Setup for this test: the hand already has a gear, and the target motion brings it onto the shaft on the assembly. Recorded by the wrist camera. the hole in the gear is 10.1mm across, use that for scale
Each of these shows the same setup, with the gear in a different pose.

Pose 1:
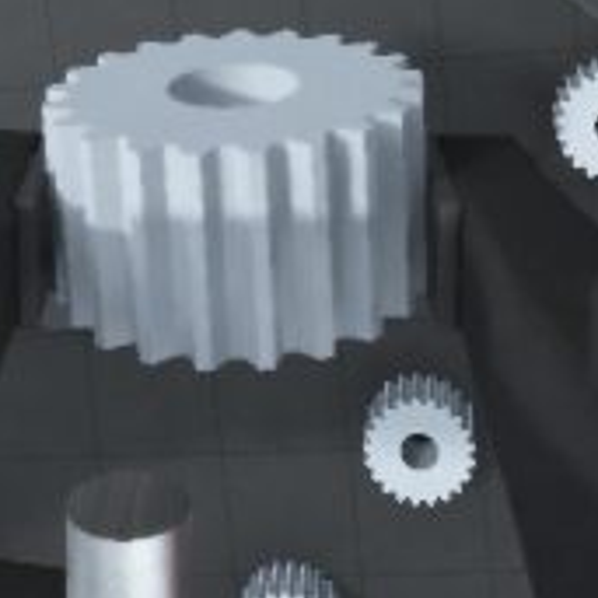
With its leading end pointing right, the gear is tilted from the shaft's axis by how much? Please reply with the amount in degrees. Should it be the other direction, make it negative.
4
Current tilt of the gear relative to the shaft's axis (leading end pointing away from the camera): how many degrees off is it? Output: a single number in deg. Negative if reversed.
3
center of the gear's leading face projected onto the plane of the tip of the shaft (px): (241, 504)

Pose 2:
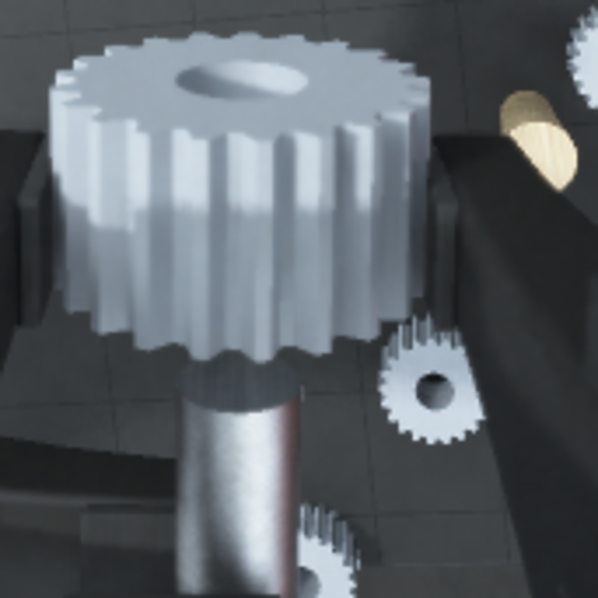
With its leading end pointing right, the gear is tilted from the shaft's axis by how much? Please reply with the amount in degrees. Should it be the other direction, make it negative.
0
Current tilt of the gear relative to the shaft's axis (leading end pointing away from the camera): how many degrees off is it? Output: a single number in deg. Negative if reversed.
0
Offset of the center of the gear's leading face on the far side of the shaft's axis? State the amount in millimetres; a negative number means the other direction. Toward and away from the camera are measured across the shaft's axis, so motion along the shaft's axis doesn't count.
0.0
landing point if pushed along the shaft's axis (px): (238, 380)

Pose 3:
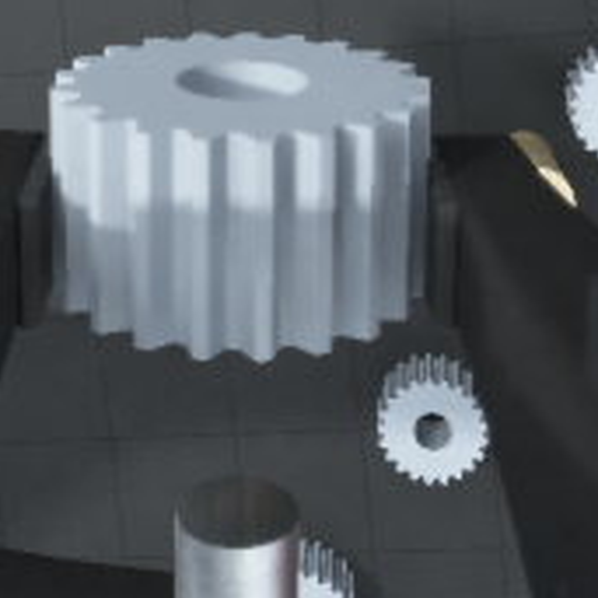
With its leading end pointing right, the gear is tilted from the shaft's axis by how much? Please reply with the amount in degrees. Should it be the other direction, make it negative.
0
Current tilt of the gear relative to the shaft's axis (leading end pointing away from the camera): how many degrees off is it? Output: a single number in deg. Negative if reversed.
0
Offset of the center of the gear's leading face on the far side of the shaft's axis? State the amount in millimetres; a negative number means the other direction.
0.0
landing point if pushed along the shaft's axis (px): (237, 510)
